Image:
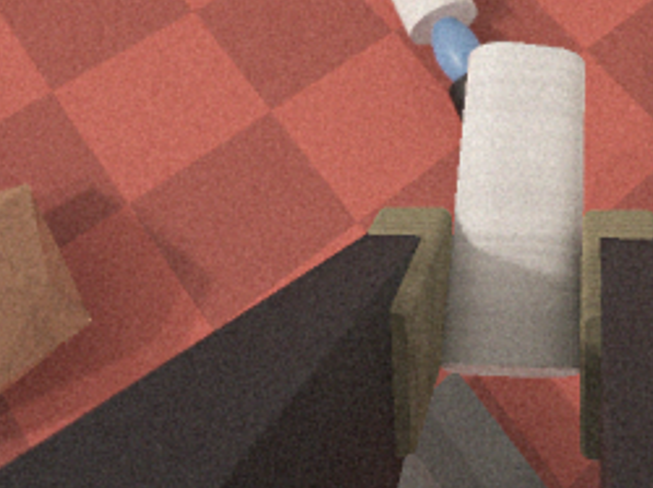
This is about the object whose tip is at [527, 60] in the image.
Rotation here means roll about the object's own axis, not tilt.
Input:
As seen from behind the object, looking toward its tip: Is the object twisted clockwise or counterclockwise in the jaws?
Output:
clockwise

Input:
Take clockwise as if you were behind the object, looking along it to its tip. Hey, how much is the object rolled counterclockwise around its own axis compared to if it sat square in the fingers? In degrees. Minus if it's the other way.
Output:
-12

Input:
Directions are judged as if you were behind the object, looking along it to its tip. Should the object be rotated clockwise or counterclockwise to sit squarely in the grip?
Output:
counterclockwise
